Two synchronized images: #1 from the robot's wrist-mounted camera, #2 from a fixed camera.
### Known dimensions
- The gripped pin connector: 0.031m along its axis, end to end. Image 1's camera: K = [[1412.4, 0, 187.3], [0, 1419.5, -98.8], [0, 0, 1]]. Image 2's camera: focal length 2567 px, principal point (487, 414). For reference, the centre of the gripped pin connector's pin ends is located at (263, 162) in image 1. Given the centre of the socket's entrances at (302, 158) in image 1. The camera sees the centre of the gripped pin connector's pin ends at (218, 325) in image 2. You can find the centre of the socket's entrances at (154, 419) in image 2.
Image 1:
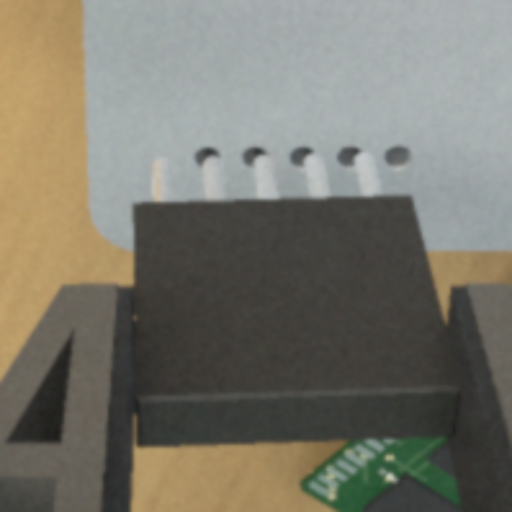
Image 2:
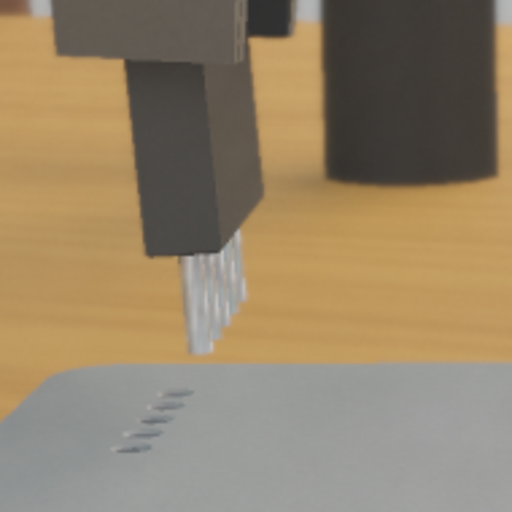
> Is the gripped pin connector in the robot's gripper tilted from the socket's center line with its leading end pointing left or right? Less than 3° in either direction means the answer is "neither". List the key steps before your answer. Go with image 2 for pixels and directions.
Leading end at (218, 325)
20 mm back along its center line: (194, 86)
If it were straight, that would be at (209, 85)
The difference has a component of 15.7 px left
At about 12.27 px/mm, that's 15.7 / 12.27 = 1.3 mm
Its tail end leans asin(1.3 / 20) = 4° that way, so its leading end points right
Answer: Right

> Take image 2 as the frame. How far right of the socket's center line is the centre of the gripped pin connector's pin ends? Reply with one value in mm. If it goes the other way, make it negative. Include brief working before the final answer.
Leading end at (218, 325), socket at (154, 419)
Gap along the axis ≈ 7.0 mm
Pushed straight in, it lands at (221, 406)
Its miss has a component of 67.6 px right
Scale that way ≈ 12.06 px/mm
Offset = 67.6 / 12.06 = 5.6 mm
Answer: 5.6

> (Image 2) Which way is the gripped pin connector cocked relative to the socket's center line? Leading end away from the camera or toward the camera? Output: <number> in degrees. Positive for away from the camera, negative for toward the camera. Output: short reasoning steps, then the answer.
If it were straight, the gripped pin connector would be seen about 79° from end-on
It's seen about 79° from end-on
Its tail end leans 79 - 79 = 0°
Answer: 0

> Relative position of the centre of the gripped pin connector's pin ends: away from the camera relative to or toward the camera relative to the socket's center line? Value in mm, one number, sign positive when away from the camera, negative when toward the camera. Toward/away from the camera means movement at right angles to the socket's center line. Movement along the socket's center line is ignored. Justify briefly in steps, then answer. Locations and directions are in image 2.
Image 2: leading end at (218, 325), socket at (154, 419)
Image 1: leading end at (263, 162), socket at (302, 158)
Let g be the gap along the axis, d the offset away from image 2's camera, and s the offset to the right in image 2
s ≈ 5.6 mm
In image 2 it looks 7.7 mm out along the axis: 0.98 g + 0.22 d = 7.7
In image 1 it looks -3.9 mm across the axis (right is positive): -1.0 d - 0.01 s = -3.9
Solving: g = 7.0 mm, d = 3.8 mm
Answer: 3.8

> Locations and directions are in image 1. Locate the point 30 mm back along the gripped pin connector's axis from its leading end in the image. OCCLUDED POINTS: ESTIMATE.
(296, 405)

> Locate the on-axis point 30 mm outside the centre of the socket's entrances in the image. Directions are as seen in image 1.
(334, 369)

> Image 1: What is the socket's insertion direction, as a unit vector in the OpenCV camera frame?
[-0.02, -0.45, 0.89]

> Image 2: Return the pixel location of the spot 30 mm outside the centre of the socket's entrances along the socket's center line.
(138, 54)

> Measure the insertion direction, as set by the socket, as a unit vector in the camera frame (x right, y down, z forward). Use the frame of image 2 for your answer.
[0.01, 0.98, 0.22]

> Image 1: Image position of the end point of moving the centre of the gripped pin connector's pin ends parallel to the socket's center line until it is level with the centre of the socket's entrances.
(259, 121)
